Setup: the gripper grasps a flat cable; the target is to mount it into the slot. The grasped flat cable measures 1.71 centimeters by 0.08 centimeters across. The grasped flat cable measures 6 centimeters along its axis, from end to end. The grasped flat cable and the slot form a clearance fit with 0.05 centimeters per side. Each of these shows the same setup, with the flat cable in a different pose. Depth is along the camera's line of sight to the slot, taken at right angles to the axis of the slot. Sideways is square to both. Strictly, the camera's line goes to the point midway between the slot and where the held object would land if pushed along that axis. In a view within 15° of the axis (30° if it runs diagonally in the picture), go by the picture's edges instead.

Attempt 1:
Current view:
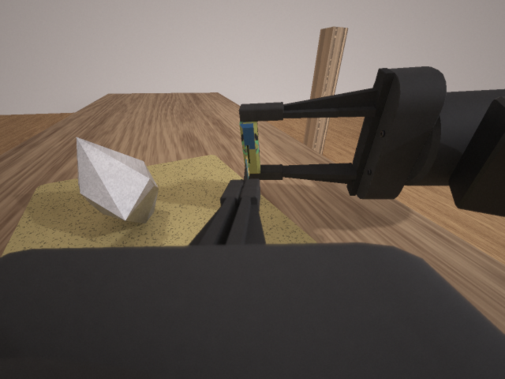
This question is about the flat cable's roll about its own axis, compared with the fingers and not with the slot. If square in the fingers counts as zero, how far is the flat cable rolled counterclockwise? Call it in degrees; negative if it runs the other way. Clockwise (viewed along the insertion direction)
0

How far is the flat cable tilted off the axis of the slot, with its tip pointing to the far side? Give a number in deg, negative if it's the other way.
0

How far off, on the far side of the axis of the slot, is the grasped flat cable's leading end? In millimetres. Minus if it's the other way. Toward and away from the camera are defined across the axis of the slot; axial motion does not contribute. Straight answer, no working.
0
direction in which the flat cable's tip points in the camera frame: [0.03, -0.66, 0.75]

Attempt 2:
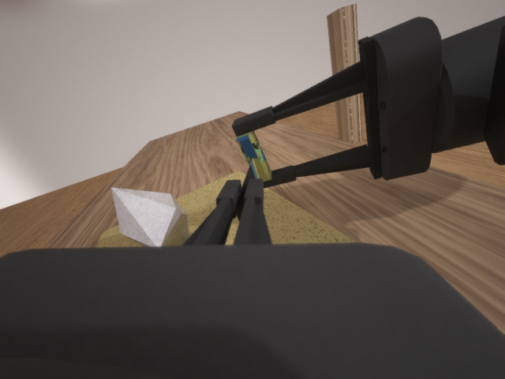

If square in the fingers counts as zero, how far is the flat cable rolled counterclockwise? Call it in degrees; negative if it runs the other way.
12

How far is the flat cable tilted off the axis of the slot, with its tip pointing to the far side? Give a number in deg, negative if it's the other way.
2

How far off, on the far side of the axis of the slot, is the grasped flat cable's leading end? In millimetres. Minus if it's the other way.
-6
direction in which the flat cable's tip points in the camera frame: [0.18, -0.59, 0.79]

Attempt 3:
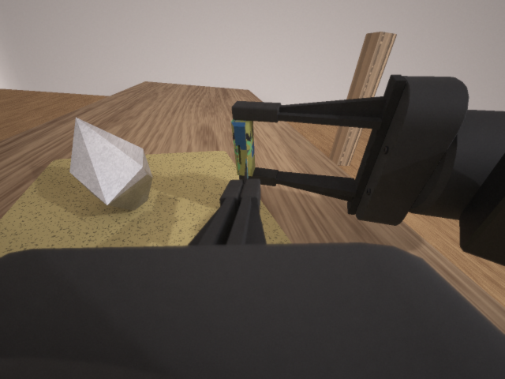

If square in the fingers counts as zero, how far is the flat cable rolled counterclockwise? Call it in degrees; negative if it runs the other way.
-3

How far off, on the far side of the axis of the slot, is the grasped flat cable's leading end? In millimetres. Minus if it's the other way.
2
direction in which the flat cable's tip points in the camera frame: [0.03, -0.66, 0.75]
